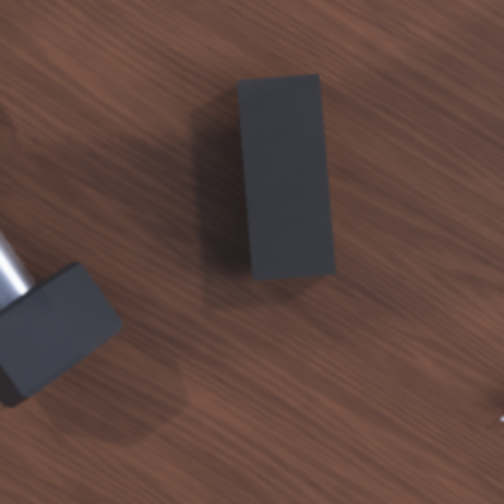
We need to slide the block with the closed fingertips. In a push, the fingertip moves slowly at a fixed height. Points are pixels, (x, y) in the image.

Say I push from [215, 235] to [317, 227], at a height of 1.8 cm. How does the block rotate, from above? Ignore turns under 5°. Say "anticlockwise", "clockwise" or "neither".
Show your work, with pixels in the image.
In the image, it goes mostly right.
The center of mass is at [285, 177].
The push's line passes below the center of mass.
Pushing right, below the center of mass, turns it counterclockwise.
Answer: anticlockwise
